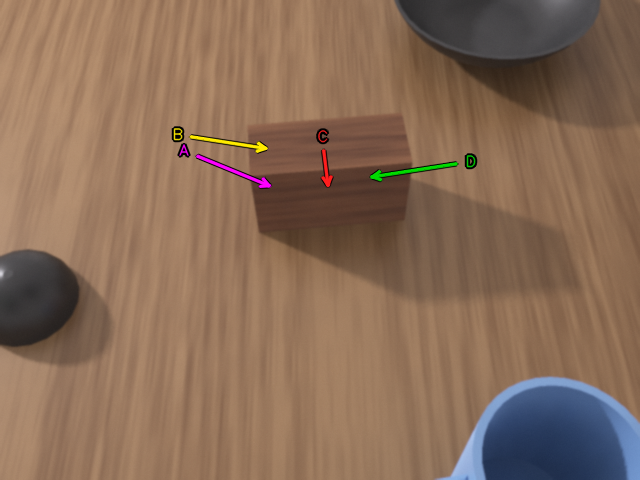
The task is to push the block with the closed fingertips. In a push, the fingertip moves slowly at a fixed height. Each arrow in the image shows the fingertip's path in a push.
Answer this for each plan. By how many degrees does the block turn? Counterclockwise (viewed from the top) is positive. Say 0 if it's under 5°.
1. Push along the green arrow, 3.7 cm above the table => -7
